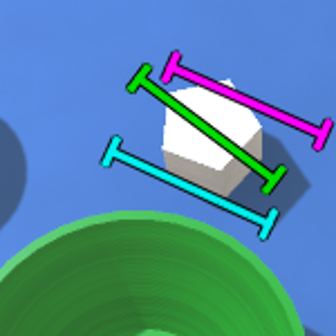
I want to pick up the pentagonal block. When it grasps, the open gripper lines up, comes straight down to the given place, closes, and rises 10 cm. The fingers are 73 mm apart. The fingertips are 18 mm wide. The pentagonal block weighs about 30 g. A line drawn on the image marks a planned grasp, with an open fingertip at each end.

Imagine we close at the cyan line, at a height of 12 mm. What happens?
It's held firmly, and lifts cleanly.
